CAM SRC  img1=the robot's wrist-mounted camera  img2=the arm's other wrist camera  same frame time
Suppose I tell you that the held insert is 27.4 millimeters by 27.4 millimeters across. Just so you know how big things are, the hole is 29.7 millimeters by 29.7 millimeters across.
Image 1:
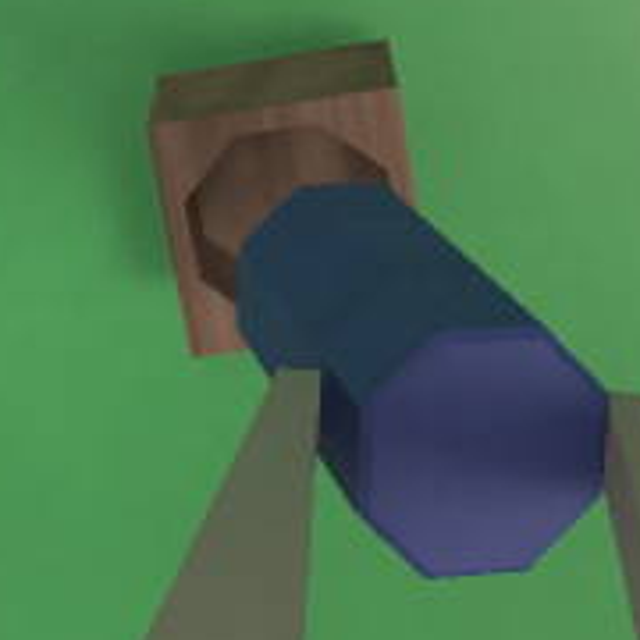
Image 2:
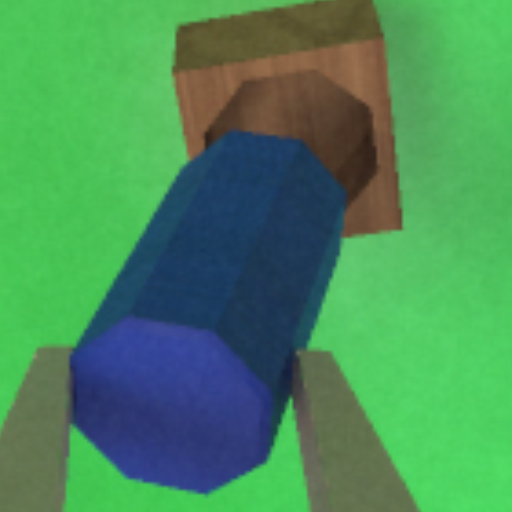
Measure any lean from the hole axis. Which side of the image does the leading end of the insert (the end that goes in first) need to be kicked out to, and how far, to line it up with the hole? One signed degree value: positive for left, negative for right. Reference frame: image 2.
14°
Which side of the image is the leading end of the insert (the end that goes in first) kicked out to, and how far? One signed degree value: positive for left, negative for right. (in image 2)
-14°
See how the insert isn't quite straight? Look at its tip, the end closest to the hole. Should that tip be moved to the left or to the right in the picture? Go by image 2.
Left
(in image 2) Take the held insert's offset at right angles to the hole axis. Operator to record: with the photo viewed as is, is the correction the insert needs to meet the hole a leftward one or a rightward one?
Rightward
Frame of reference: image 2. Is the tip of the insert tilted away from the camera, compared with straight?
No
